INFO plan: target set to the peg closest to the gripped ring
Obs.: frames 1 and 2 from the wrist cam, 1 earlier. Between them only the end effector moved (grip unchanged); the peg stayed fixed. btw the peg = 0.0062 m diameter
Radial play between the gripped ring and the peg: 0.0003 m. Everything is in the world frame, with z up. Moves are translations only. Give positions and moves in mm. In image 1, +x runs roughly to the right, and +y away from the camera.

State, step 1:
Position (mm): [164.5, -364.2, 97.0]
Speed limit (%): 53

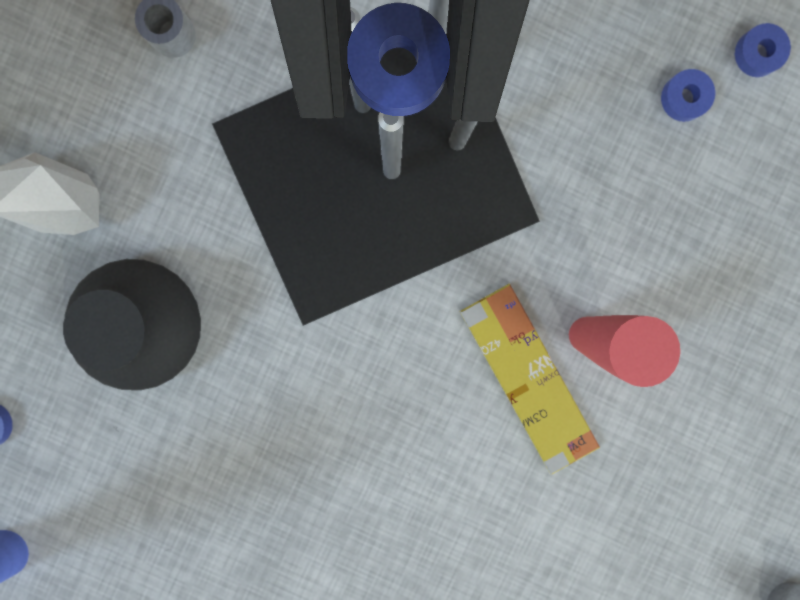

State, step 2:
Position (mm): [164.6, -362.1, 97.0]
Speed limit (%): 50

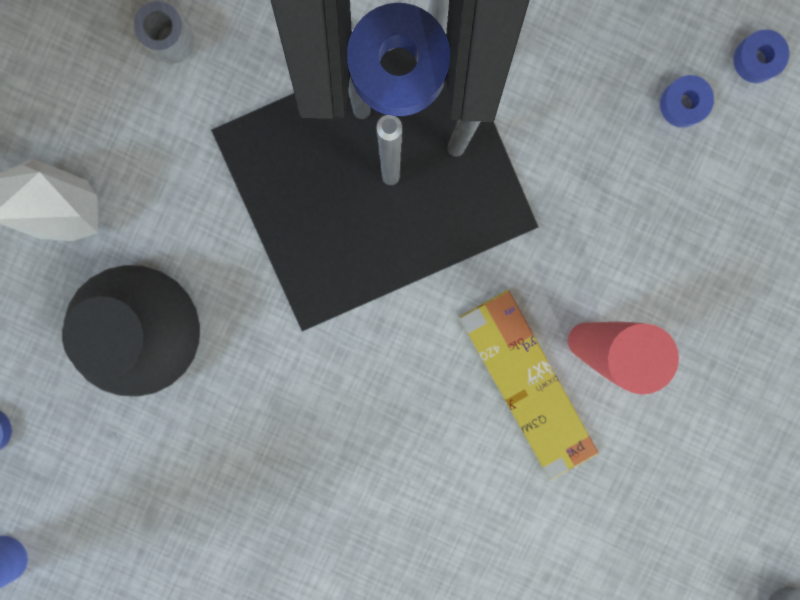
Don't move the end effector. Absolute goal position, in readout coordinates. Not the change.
[164.6, -362.1, 97.0]
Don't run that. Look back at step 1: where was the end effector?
[164.5, -364.2, 97.0]
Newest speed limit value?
50%
